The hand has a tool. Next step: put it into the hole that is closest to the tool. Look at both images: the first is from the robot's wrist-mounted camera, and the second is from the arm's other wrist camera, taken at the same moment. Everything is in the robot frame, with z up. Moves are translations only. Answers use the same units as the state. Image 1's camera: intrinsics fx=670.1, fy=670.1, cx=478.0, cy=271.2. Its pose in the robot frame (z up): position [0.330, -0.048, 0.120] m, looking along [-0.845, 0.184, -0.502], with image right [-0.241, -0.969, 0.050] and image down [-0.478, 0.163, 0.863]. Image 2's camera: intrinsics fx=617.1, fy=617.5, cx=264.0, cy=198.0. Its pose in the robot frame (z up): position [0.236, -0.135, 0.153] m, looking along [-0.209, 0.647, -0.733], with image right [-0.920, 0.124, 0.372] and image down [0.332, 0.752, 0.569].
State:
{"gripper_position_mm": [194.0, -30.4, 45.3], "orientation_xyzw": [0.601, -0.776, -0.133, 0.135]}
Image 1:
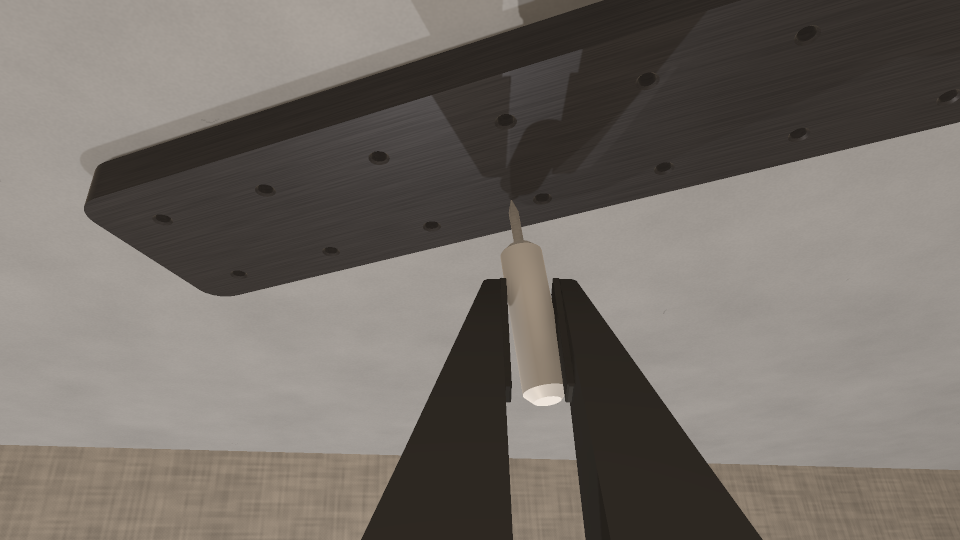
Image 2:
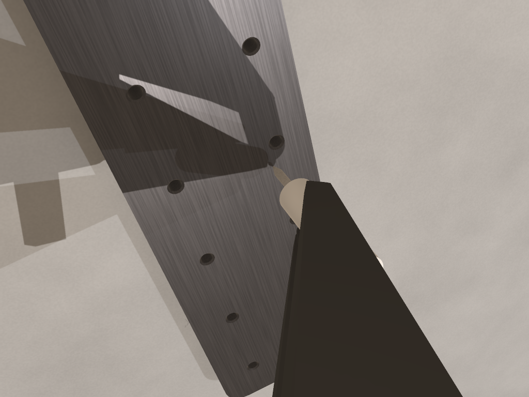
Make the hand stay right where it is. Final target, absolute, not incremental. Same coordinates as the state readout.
[194.0, -30.4, 45.3]
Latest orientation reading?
[0.601, -0.776, -0.133, 0.135]
